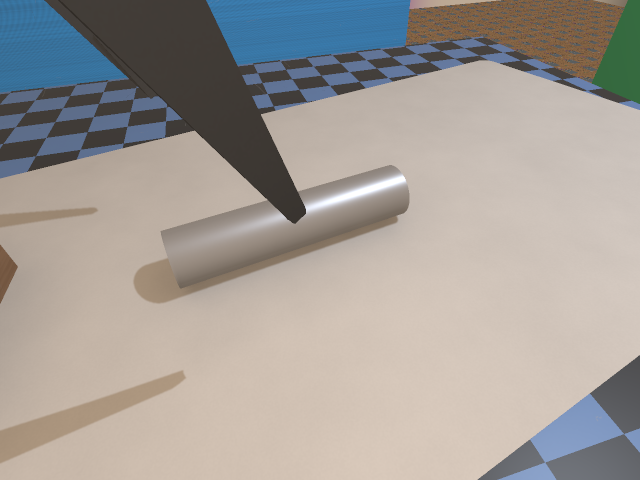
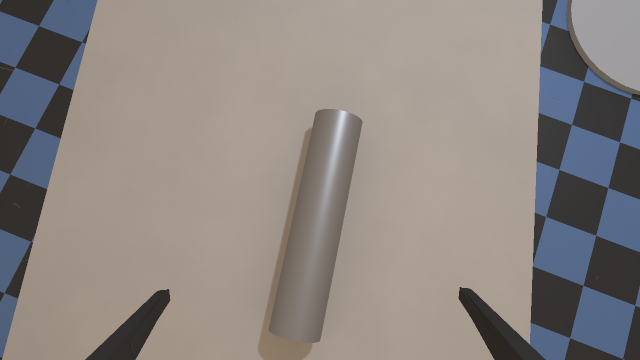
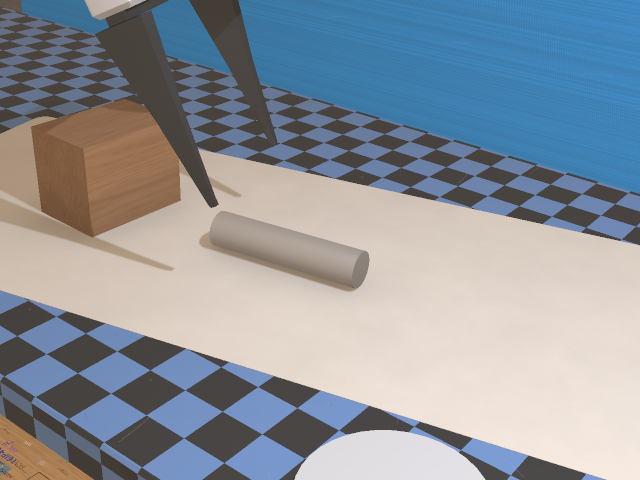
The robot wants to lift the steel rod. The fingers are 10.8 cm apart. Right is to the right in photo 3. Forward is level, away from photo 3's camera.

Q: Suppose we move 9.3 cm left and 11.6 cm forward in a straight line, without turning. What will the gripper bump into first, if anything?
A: The block
